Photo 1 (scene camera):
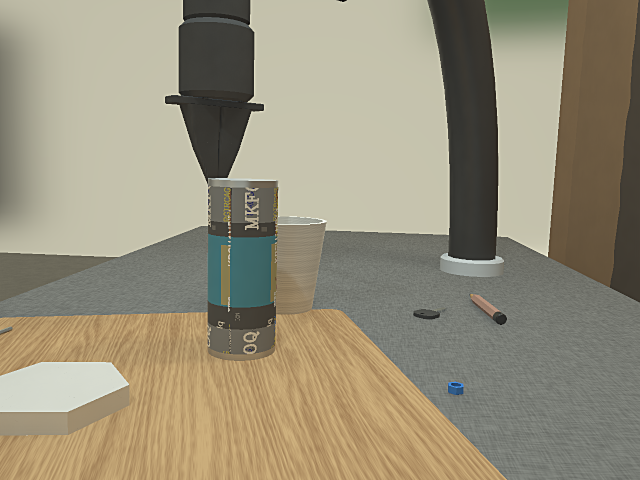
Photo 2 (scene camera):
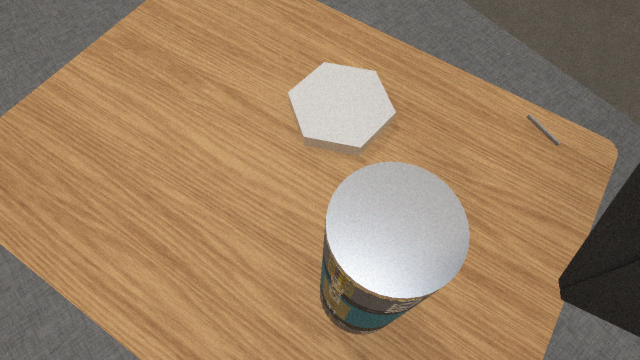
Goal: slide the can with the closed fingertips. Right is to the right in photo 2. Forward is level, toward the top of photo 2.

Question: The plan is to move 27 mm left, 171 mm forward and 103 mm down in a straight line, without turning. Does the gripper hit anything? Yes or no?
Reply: No
